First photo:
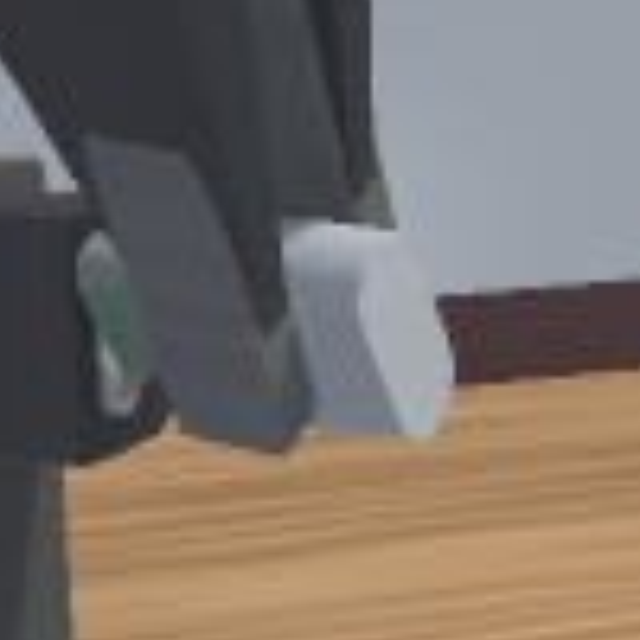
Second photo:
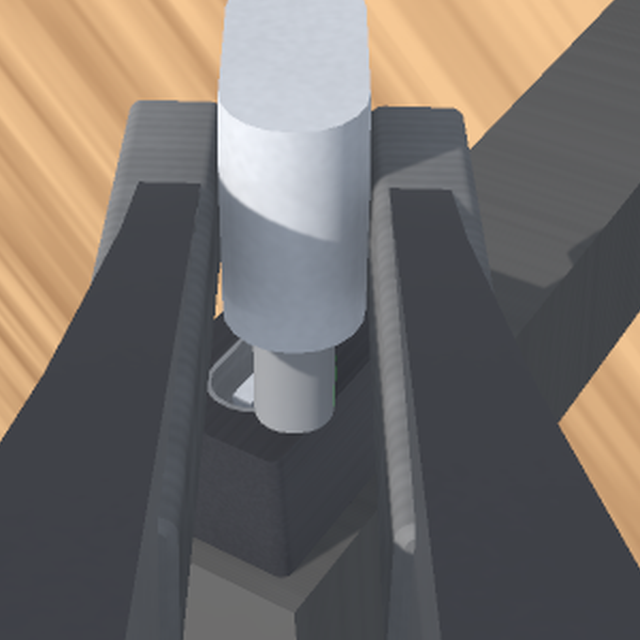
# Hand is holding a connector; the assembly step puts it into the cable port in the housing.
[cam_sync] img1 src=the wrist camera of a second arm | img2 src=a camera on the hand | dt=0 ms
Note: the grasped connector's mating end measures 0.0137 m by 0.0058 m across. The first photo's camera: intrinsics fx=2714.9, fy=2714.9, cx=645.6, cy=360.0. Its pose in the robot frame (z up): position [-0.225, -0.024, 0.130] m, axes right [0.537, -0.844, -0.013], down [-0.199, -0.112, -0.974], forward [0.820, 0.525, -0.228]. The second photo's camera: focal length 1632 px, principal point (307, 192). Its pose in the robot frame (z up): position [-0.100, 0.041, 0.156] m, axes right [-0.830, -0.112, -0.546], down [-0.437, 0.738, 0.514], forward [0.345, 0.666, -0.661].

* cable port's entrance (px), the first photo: (118, 330)
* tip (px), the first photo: (112, 304)
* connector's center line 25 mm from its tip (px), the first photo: (374, 334)
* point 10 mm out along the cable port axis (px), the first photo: (221, 338)
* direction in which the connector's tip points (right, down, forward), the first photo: [-0.91, -0.10, 0.40]
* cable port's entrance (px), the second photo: (281, 348)
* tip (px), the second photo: (294, 369)
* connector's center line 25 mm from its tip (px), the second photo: (295, 87)
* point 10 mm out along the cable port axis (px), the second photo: (273, 246)
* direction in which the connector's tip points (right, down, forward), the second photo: [-0.01, 0.80, 0.60]
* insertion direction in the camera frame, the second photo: [0.05, 0.81, 0.59]
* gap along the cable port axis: 1.7 mm
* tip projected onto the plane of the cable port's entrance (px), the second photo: (296, 386)
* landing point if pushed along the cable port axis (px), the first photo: (94, 302)
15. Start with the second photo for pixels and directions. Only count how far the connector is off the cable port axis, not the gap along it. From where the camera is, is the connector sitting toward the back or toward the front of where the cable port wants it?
front
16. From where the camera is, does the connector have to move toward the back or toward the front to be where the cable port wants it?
back
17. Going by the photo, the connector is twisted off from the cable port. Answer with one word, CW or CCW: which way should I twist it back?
CW
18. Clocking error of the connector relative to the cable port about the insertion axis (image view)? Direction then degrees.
CCW 33 deg
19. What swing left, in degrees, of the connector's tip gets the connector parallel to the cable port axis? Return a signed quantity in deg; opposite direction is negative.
-3
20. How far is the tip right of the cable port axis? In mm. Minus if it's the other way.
+0.9
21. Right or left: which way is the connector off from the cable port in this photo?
It's off to the right.
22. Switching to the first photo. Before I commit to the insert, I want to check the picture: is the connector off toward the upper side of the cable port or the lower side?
It's off toward the upper side in the picture.
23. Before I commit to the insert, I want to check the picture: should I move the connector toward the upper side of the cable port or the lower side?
Move it toward the lower side in the picture.
